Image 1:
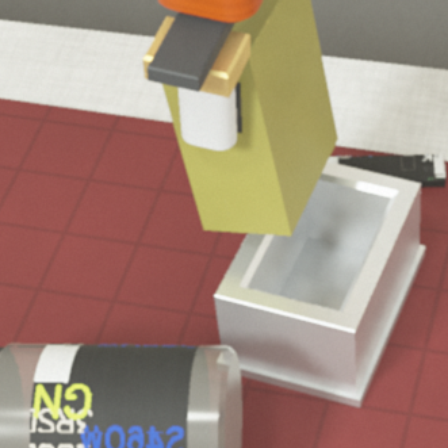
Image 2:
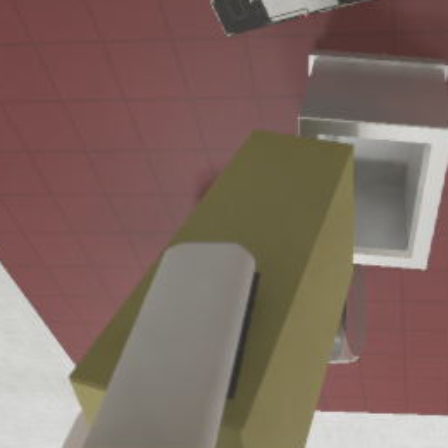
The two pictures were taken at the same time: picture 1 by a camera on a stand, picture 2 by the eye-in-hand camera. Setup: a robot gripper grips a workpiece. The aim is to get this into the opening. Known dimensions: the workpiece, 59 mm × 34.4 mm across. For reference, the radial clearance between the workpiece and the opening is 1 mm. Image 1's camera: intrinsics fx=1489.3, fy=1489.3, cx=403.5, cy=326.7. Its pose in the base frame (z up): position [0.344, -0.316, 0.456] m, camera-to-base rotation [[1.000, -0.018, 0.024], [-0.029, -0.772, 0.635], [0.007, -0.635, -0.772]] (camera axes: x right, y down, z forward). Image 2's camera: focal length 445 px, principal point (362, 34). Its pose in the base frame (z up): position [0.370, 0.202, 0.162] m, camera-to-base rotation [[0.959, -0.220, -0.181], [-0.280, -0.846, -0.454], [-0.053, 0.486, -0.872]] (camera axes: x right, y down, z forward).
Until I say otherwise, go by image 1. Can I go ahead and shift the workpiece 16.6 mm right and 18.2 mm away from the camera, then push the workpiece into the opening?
Not yet. That move goes the wrong way. Tilt the workpiece's tail end 7.3 deg right and 8.3 deg towards the camera, pivoting on its leading end. Turn it 3.3 deg clockwise, as seen from its tail end. Shift the workpiece 16.6 mm right and 18.2 mm towards the camera. Then slide it straight in.
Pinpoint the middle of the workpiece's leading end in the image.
(273, 184)
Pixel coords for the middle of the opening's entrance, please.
(320, 237)
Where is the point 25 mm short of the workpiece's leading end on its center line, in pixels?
(260, 130)
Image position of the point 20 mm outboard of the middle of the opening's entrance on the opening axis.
(319, 200)
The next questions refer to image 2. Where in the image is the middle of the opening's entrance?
(369, 202)
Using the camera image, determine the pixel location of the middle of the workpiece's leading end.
(306, 203)
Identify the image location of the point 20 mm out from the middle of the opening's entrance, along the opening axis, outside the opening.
(366, 248)
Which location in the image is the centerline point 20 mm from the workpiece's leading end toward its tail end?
(285, 250)
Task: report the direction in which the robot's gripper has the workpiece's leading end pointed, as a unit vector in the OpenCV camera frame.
[0.22, -0.39, 0.89]
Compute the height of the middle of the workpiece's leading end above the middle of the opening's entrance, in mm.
11.6
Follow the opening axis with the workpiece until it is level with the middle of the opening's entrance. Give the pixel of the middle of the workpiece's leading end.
(311, 178)
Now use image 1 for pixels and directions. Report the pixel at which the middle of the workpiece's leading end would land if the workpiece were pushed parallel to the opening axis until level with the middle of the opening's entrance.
(275, 205)
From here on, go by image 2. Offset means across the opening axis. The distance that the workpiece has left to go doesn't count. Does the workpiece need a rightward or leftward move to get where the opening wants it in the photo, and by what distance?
Rightward, 22.9 mm
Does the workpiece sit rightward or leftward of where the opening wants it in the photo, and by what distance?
Leftward, 22.9 mm
